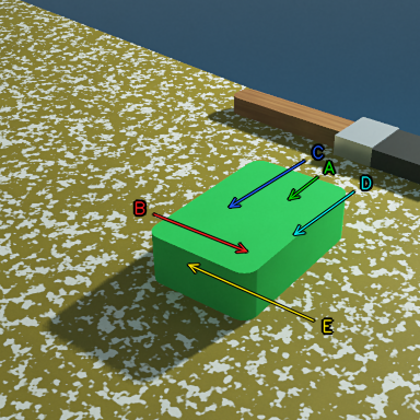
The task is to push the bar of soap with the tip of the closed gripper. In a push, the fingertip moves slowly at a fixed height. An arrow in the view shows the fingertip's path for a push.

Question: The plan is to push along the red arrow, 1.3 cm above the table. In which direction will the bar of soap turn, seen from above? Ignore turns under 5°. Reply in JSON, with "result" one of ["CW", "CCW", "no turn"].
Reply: {"result": "CCW"}
